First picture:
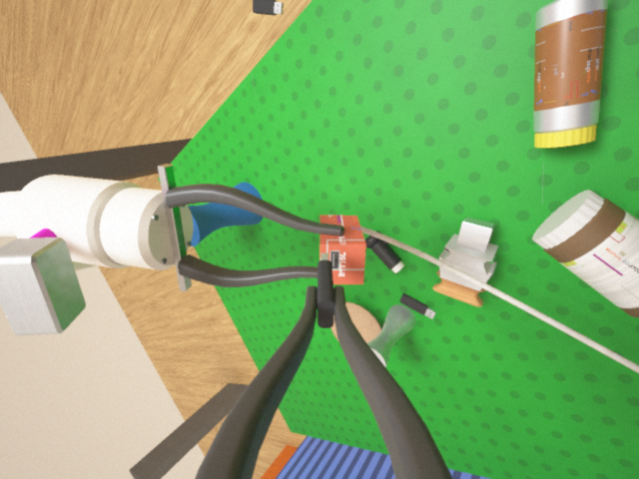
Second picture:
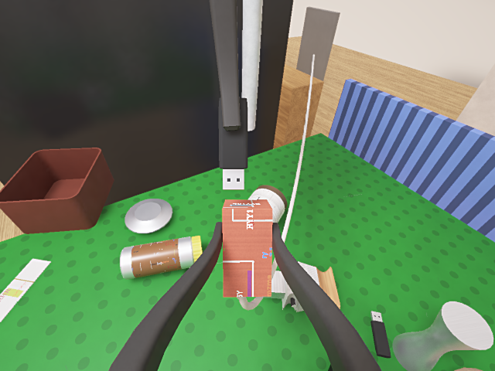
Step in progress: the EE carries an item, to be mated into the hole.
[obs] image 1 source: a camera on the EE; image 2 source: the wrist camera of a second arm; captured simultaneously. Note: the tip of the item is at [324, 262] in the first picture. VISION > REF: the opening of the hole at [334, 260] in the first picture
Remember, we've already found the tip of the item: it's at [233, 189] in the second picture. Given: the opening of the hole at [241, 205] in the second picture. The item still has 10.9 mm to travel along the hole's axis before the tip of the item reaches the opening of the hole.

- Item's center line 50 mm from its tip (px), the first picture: [325, 314]
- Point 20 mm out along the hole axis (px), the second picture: [241, 172]
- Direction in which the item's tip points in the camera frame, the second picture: [0.00, 0.99, 0.13]
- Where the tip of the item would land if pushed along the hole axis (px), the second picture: [233, 207]
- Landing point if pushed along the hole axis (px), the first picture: [324, 253]
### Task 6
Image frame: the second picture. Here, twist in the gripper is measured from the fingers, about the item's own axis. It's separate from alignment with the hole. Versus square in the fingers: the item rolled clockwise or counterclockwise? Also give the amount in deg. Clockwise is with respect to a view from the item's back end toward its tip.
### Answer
0.0°
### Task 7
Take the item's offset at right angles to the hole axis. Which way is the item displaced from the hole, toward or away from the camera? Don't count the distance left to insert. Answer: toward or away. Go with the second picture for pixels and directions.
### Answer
toward
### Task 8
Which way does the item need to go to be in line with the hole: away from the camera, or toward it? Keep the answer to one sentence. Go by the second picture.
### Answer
It needs to go away from the camera.
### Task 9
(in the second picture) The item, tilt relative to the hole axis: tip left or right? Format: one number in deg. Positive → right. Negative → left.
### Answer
0.0
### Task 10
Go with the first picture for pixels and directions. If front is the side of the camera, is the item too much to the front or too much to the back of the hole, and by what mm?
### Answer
Too much to the front, 4.9 mm.
